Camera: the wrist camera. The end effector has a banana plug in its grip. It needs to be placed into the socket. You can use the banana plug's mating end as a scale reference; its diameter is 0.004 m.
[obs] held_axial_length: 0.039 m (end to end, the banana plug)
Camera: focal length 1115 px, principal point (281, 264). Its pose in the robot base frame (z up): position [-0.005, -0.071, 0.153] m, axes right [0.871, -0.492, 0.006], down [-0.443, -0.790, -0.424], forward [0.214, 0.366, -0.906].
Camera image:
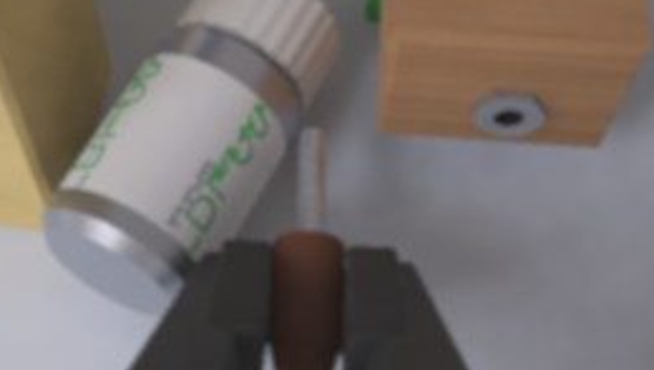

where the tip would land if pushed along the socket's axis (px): (314, 121)
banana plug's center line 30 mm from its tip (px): (305, 329)
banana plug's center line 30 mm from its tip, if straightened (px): (298, 328)
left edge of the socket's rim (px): (492, 117)

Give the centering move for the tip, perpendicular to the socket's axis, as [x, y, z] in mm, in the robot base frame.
[22.2, -14.9, 4.1]
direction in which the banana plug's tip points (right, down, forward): [0.05, -0.91, 0.42]
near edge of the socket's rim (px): (510, 109)
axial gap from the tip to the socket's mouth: 1.8 mm

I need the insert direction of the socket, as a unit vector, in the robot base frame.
[0.56, 0.83, 0.00]

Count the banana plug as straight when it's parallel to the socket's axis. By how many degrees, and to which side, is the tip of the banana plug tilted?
2° to the left

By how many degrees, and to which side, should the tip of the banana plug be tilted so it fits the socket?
2° to the right

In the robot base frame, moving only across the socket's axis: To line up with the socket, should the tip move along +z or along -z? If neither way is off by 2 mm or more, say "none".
+z
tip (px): (313, 131)
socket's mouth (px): (508, 118)

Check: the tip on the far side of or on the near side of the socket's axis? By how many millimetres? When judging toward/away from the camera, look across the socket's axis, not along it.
far side, 1.6 mm
